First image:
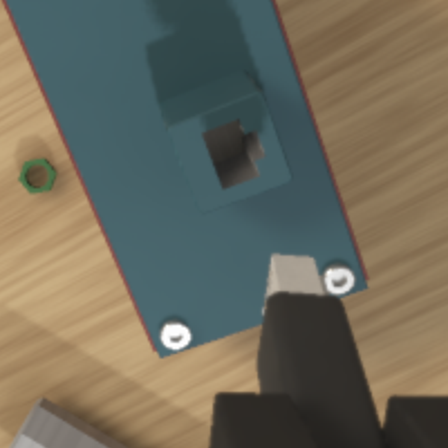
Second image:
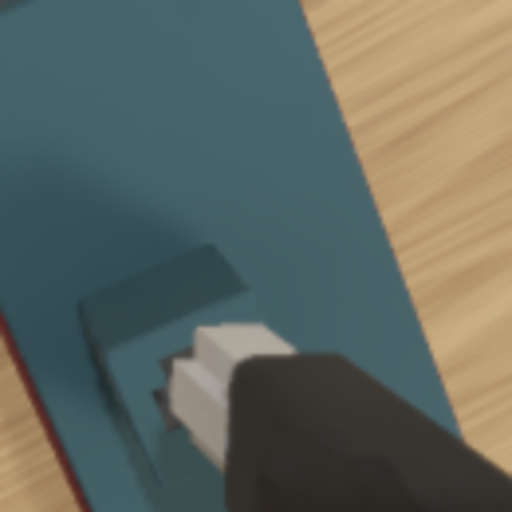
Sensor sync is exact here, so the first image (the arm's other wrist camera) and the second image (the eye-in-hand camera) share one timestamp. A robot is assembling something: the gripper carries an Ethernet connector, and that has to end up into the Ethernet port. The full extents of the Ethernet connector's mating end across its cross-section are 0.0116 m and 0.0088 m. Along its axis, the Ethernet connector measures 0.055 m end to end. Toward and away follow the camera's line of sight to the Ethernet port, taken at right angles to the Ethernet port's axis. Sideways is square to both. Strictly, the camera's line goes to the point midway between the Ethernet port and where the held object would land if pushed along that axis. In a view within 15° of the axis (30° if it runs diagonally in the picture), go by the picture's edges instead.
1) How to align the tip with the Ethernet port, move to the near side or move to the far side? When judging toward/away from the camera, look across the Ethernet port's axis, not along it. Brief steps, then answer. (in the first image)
The first image: tip at (287, 285), Ethernet port at (230, 154)
The second image: tip at (225, 381), Ethernet port at (206, 392)
Let g be the gap along the axis, d the offset away from the first image's camera, and s the offset to the right in the first image
s ≈ -1.3 mm
In the first image it looks 23.8 mm out along the axis: 0.36 g + 0.93 d + 0.01 s = 23.8
In the second image it looks 0.0 mm out along the axis: 0.47 g - 0.88 d - 0.05 s = 0.0
Solving: g = 27.7 mm, d = 14.9 mm
Final answer: near side
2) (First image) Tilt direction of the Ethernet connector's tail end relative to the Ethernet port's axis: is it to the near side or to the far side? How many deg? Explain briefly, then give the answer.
If it were straight, the Ethernet connector would be seen about 29° from end-on
It's seen about 31° from end-on
Its tail end leans 31 - 29 = 2° to the far side, so its tip points to the near side
Final answer: far side, 2°
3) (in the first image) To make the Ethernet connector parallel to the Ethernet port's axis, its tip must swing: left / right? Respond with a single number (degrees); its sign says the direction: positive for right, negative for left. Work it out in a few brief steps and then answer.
Tip at (287, 285)
30 mm back along its center line: (311, 393)
If it were straight, that would be at (333, 379)
The difference has a component of 26.0 px left
At about 7.35 px/mm, that's 26.0 / 7.35 = 3.5 mm
Its tail end leans asin(3.5 / 30) = 7° that way, so its tip points right
Final answer: -7
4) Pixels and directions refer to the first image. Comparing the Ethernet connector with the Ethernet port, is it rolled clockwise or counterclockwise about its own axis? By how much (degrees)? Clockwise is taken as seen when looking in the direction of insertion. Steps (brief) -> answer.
Across its tip, its midline runs from (260, 282) to (314, 287)
Matched to the Ethernet port, that would run from (261, 292) to (313, 277)
So it's rolled about 25° clockwise
Final answer: clockwise, 25°
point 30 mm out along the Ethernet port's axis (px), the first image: (260, 213)
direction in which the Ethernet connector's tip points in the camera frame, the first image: [0.17, -0.45, 0.88]
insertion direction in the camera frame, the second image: [-0.05, -0.27, 0.96]
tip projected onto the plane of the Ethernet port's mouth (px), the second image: (159, 283)
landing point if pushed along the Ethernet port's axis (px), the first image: (256, 221)
